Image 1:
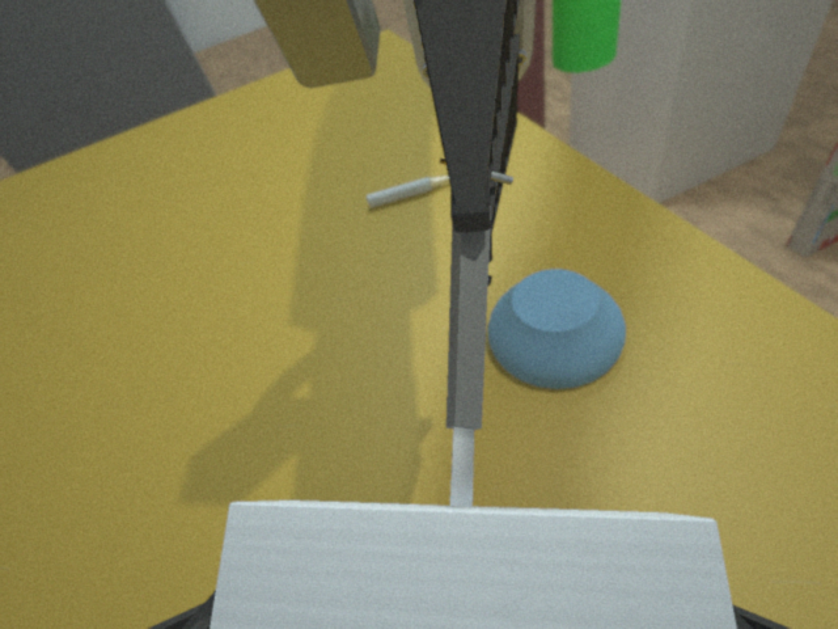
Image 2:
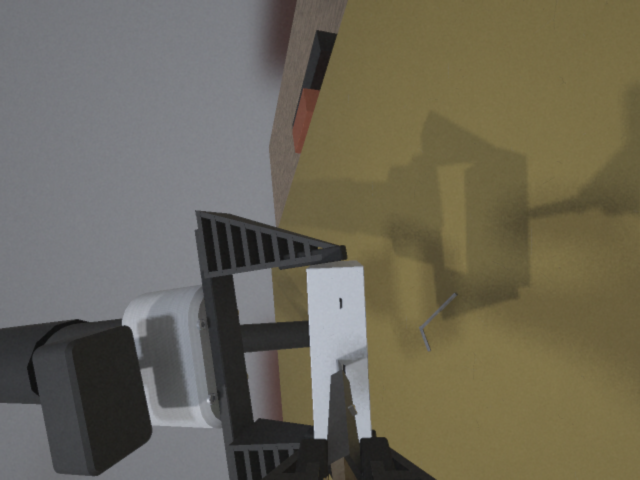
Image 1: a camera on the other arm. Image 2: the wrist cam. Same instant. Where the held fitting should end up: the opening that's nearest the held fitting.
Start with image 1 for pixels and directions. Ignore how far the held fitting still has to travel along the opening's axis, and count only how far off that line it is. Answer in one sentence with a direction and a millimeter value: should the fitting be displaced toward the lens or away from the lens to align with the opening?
It should be displaced 1.5 mm away from the lens.
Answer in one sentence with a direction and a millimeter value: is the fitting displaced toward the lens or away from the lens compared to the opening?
It is displaced 1.5 mm toward the lens.
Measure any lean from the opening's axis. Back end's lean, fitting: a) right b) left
a
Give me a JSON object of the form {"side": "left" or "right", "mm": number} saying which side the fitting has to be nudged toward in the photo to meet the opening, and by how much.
{"side": "right", "mm": 2.7}
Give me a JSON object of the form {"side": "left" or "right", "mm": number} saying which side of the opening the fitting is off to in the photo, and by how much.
{"side": "left", "mm": 2.7}
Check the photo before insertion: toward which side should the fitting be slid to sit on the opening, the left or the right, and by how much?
The right, 2.7 mm
